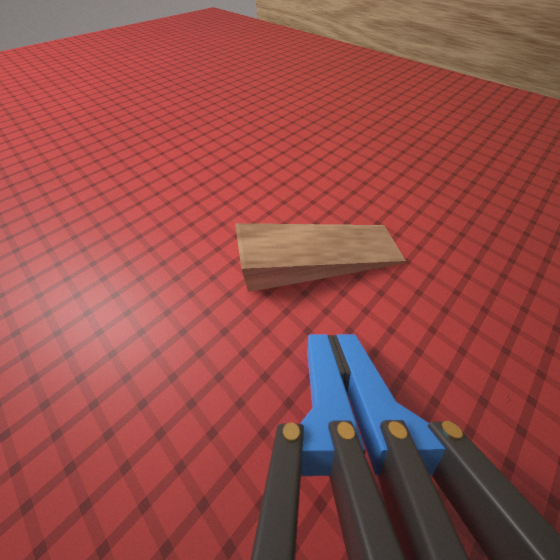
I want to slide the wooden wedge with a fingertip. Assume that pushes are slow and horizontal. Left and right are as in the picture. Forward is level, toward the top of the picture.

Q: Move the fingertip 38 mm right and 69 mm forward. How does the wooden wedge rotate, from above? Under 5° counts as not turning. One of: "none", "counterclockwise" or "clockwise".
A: counterclockwise
